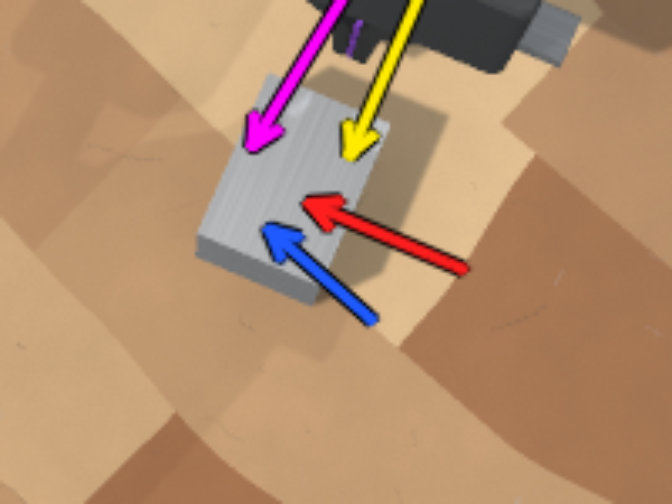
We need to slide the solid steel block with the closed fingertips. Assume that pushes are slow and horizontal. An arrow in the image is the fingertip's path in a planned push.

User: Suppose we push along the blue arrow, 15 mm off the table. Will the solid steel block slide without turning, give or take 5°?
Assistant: No
